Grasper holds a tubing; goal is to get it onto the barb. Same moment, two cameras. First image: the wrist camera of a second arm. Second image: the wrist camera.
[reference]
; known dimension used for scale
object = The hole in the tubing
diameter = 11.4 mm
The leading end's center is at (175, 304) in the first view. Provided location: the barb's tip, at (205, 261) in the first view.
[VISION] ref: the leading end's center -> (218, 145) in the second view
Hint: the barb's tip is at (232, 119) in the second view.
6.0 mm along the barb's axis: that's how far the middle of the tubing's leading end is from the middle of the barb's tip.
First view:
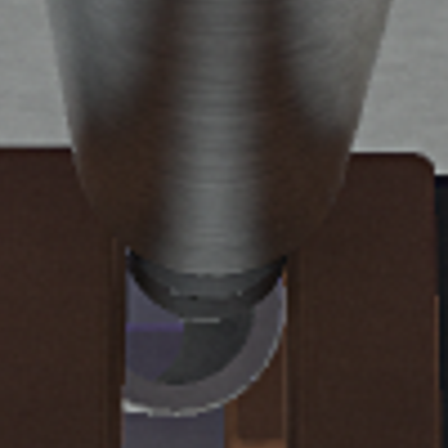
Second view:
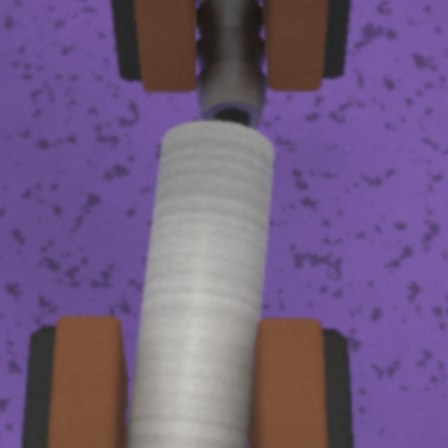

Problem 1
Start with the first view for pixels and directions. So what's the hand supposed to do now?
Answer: Swing the tubing's back end 5° right and 10° down in the image, pivoting on its leading end. Shift the tubing 0.0021 m right and 0.0017 m up in the image. Then guide it straight on.

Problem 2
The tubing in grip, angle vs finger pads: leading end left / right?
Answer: right
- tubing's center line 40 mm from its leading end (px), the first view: (134, 324)
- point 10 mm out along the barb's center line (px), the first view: (204, 293)
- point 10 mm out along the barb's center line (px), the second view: (233, 176)
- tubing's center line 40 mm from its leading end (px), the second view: (188, 428)
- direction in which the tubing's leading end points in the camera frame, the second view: [0.11, -0.97, 0.23]
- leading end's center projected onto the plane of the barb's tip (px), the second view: (218, 112)
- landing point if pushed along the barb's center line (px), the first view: (175, 286)

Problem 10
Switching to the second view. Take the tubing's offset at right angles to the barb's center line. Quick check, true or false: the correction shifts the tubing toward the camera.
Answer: False

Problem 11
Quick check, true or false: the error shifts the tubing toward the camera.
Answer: True

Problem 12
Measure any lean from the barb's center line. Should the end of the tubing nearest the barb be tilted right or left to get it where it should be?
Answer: left

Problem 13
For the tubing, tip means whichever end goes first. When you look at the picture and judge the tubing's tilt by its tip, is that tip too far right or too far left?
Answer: The tip is too far right.
